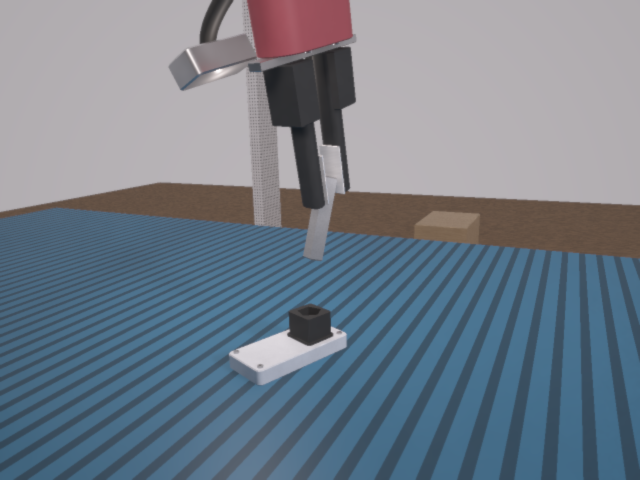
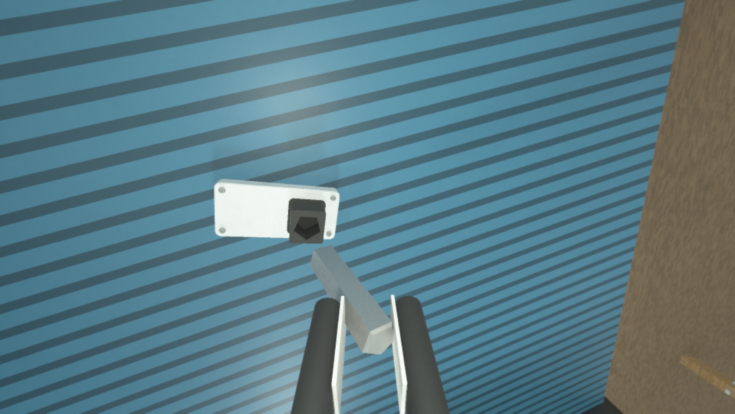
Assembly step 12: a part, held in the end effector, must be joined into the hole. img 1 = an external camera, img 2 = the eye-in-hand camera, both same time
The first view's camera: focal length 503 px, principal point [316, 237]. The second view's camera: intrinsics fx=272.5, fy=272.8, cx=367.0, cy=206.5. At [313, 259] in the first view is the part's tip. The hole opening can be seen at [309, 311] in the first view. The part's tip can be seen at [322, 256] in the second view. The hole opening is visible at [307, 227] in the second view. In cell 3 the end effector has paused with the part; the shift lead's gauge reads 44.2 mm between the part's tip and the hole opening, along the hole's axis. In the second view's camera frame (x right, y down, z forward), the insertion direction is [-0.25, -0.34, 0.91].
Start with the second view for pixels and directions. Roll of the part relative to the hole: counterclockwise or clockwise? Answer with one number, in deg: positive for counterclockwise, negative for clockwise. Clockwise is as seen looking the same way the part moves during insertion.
+10
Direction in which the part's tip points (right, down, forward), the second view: [-0.49, -0.36, 0.79]
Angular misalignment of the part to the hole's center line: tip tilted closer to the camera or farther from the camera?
Closer
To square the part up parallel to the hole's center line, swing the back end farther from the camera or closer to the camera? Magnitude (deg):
Closer, 5°
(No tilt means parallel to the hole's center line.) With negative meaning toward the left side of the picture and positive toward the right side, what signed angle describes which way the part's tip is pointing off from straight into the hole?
-14°
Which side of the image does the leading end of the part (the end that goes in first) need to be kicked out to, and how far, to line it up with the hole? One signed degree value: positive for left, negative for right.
-14°
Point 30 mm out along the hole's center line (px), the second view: [310, 245]
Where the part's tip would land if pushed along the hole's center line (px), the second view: [316, 227]
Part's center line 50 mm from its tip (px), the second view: [360, 309]
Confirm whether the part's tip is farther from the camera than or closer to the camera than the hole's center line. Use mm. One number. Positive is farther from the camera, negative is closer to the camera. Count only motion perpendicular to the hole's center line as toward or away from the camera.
+1.0
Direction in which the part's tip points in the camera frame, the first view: [-0.18, 0.98, 0.09]
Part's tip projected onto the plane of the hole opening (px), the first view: [314, 308]
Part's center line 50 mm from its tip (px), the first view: [324, 200]
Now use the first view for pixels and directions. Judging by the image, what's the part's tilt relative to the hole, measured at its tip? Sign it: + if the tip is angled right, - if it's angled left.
-12°
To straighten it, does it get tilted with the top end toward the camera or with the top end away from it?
Top toward
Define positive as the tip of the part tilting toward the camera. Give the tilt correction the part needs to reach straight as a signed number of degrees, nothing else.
-9
